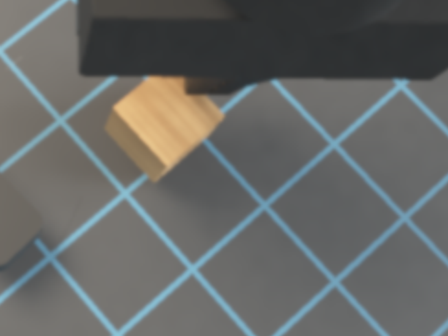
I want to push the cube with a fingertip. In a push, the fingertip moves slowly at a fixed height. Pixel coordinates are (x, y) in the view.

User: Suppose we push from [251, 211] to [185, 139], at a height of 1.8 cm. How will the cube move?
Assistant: It slides along with almost no turn.
